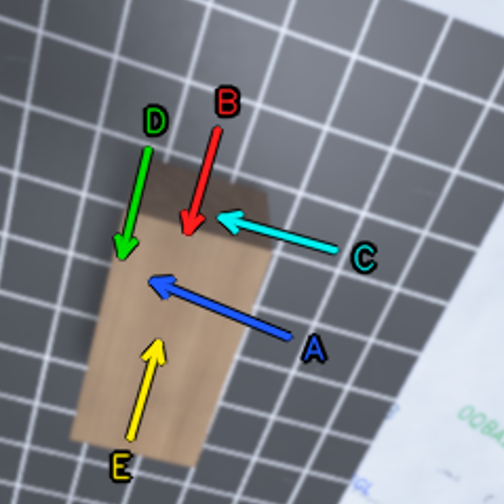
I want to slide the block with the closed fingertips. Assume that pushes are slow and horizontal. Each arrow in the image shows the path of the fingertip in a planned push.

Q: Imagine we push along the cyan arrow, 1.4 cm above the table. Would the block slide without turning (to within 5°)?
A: No
